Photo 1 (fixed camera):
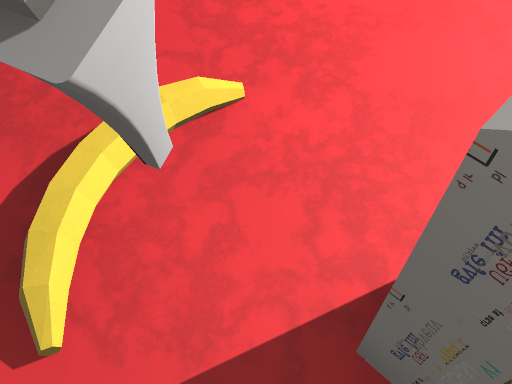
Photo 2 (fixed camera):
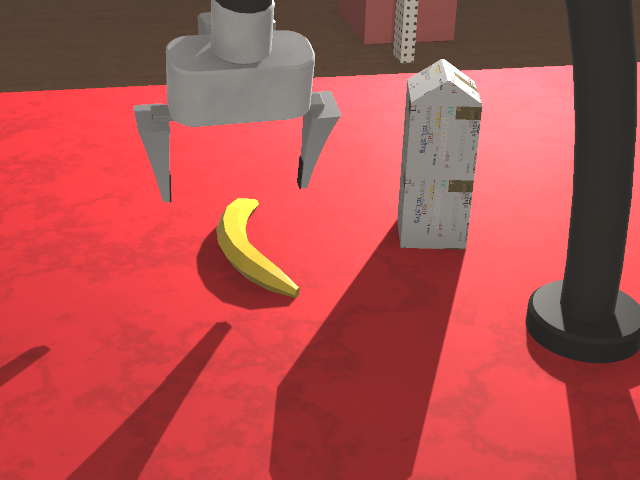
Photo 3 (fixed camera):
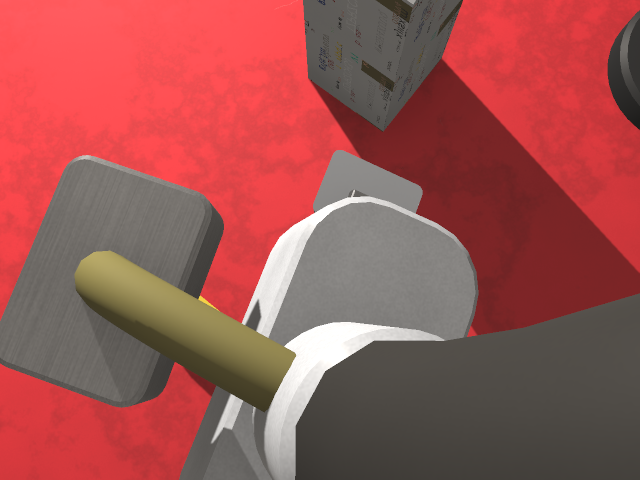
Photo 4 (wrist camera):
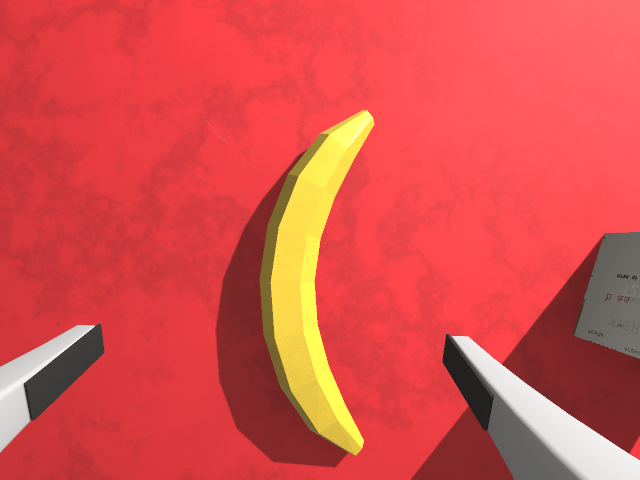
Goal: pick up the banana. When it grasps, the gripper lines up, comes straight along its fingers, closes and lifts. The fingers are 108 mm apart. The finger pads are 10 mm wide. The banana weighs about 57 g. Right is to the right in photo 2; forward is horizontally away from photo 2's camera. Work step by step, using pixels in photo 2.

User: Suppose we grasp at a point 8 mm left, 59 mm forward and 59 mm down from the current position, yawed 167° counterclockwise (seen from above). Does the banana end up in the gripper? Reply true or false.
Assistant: Open fingertips: [173, 220] and [291, 220]
Their height above the table: 8 mm
Way in: clear.
The fingers overlap it by 15 mm from their tips.
Width at the pads: 25 mm
Once gripped, the pads press on it about 5° from head-on.
Weight: about 57 g
Center of mass: [243, 241]
The pads can hold that.
Answer: true
